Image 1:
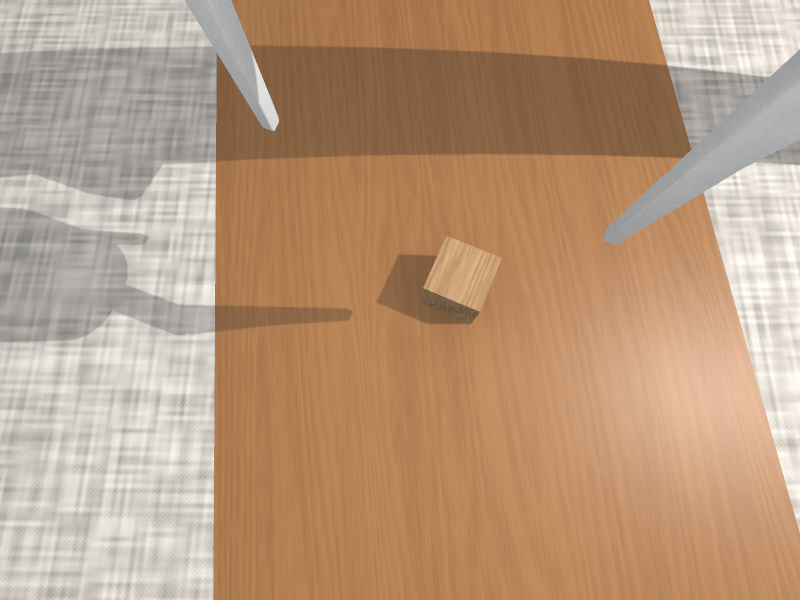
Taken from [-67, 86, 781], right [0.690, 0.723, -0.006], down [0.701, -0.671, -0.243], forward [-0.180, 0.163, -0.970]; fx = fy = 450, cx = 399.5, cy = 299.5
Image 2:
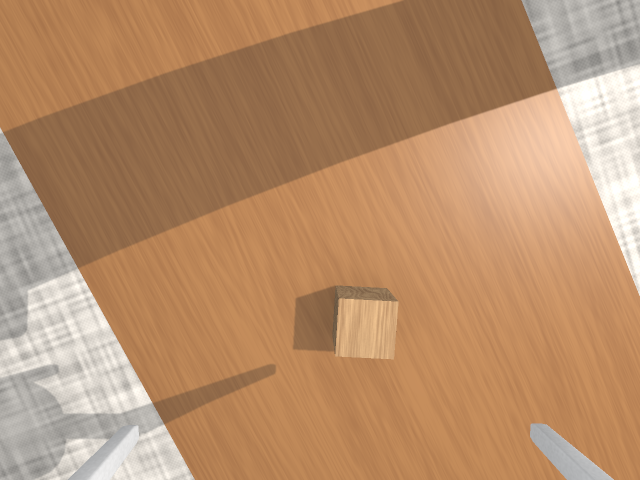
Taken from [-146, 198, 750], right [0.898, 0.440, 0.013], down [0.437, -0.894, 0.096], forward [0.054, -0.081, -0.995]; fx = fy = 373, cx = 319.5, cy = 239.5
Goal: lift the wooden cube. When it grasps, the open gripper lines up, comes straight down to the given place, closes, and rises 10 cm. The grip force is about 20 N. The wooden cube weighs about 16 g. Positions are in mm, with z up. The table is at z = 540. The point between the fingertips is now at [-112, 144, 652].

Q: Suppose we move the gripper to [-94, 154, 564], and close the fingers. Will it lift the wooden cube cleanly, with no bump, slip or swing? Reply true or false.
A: true

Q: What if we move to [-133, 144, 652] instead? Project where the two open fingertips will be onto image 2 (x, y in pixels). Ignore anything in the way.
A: [68, 401] and [465, 400]

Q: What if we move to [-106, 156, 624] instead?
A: [207, 361] and [520, 360]

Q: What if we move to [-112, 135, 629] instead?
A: [160, 412] and [480, 411]
